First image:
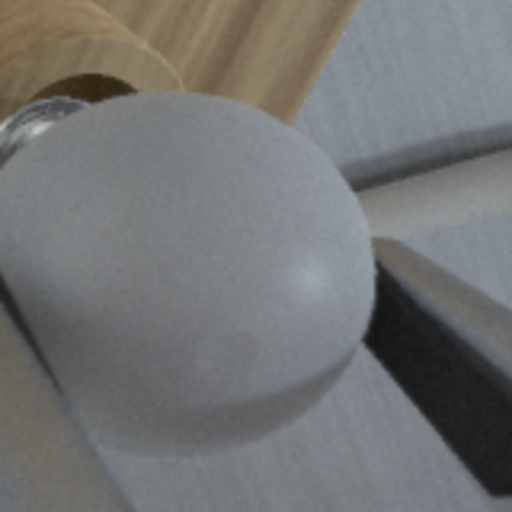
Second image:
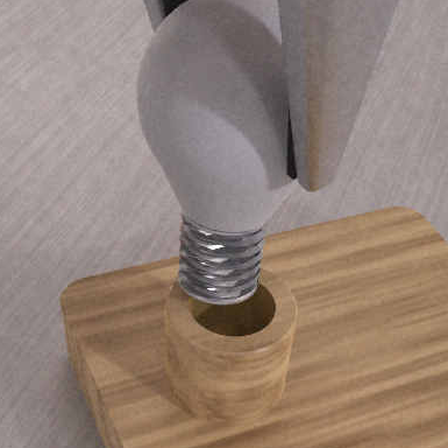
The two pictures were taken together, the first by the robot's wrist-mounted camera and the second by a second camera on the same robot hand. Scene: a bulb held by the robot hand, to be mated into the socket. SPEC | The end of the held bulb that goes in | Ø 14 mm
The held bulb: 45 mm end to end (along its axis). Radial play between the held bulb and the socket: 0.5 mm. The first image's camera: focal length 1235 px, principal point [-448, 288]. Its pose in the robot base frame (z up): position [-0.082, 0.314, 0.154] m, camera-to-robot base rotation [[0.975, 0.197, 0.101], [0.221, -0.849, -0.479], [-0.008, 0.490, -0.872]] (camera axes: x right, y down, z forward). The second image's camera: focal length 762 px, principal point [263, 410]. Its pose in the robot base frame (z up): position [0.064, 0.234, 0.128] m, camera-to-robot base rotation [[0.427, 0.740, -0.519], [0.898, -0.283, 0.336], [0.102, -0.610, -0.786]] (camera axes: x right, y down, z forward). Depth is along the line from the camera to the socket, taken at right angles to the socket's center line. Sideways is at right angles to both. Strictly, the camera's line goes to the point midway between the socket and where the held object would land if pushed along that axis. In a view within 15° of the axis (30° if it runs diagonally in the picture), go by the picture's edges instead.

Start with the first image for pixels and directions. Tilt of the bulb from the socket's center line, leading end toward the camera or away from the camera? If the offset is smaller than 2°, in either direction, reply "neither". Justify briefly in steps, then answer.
Leading end at [50, 161]
30 mm back along its center line: [151, 271]
If it were straight, that would be at [180, 313]
The difference has a component of 48.4 px toward the camera
At about 10.43 px/mm, that's 48.4 / 10.43 = 4.6 mm
Its back end leans asin(4.6 / 30) = 9° that way, so its leading end points away from the camera
Answer: away
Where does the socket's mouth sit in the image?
[76, 143]
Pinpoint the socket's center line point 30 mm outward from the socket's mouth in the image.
[211, 288]
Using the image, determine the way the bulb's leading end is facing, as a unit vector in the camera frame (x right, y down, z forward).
[0.11, -0.38, 0.92]
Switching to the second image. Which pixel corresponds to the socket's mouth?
[232, 304]
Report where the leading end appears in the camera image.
[217, 282]
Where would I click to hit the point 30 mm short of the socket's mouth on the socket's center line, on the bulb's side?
[247, 150]
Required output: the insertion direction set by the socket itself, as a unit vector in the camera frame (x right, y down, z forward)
[-0.10, 0.61, 0.79]
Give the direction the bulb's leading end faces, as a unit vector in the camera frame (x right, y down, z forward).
[-0.13, 0.72, 0.68]
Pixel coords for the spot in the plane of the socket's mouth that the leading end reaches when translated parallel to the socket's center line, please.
[216, 294]
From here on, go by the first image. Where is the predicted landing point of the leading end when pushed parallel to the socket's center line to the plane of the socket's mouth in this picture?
[41, 151]
